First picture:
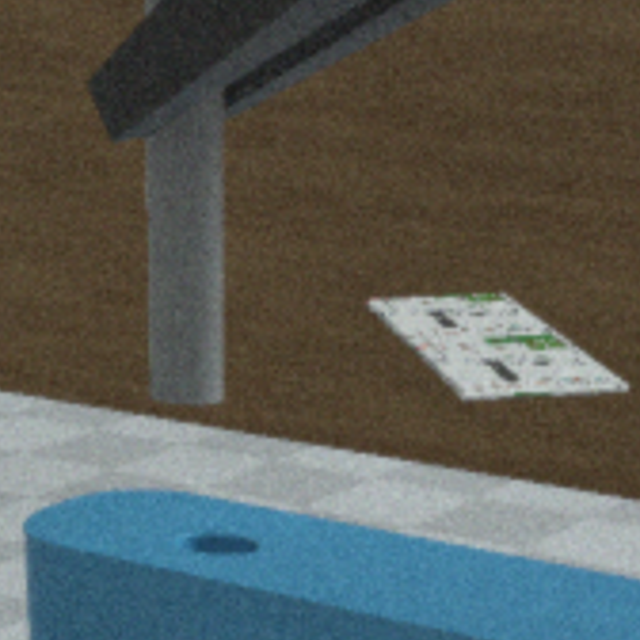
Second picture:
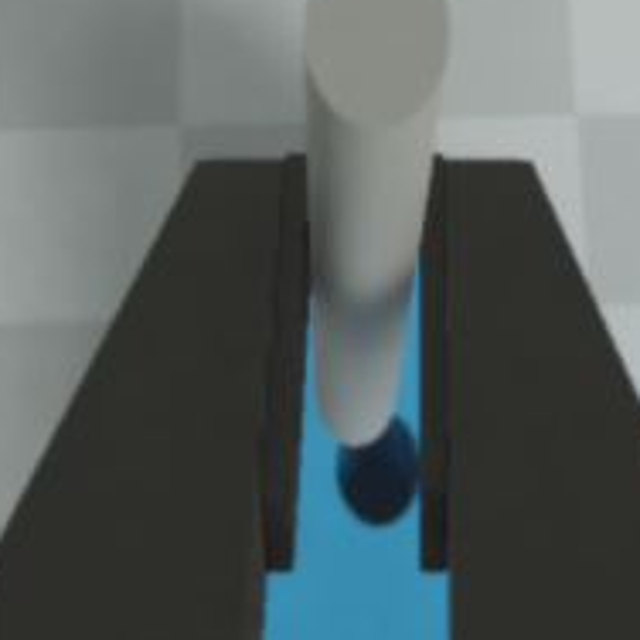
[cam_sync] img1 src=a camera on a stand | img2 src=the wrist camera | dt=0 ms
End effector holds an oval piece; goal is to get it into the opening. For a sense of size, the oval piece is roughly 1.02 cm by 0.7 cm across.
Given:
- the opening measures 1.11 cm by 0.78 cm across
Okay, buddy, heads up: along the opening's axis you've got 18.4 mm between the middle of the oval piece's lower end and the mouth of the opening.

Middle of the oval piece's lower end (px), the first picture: (186, 397)
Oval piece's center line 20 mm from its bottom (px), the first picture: (185, 231)
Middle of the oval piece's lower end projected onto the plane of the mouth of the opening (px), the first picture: (188, 541)

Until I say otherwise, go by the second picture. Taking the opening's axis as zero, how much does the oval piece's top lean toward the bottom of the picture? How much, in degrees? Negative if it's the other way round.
-1.1

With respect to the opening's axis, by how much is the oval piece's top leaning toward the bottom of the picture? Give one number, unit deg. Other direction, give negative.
-1.1
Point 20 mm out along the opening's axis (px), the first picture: (216, 386)
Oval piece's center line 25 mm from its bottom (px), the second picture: (360, 299)
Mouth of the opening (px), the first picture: (217, 543)
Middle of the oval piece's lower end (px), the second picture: (355, 385)
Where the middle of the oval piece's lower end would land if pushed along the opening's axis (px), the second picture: (358, 429)

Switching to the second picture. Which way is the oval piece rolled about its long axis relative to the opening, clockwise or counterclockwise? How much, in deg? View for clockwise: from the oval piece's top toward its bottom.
2.4° clockwise
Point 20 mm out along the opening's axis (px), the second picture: (375, 420)
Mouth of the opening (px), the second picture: (376, 465)

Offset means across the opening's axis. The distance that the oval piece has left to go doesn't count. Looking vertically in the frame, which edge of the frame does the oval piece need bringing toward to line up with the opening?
The bottom edge

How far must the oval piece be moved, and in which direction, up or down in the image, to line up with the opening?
3 mm down

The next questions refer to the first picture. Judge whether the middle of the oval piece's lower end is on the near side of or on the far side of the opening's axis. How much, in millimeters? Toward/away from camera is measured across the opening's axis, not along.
1 mm to the far side

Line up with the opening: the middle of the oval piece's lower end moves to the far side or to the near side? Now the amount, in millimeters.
1 mm to the near side

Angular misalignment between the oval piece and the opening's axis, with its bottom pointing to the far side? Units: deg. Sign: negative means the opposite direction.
-2.0
